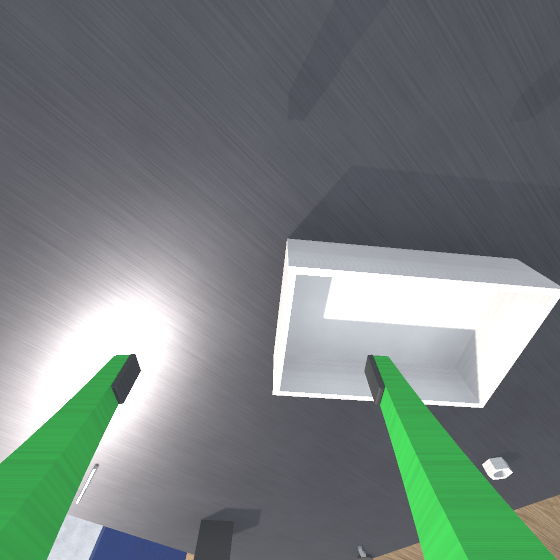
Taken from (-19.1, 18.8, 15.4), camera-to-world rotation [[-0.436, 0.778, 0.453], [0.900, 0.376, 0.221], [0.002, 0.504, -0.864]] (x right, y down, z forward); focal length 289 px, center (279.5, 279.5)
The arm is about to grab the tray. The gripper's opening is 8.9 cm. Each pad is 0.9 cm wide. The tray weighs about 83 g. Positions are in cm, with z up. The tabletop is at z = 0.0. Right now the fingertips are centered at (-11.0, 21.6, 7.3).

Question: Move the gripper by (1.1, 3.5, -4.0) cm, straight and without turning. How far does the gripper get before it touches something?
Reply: All the way

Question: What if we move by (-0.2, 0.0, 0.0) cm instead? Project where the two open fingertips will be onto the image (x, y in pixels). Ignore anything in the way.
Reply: (140, 357) and (369, 358)

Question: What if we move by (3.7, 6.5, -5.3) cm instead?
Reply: (260, 368) and (394, 368)

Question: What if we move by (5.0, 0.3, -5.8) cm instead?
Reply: (164, 346) and (301, 347)

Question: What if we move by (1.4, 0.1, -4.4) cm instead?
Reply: (169, 317) and (331, 318)
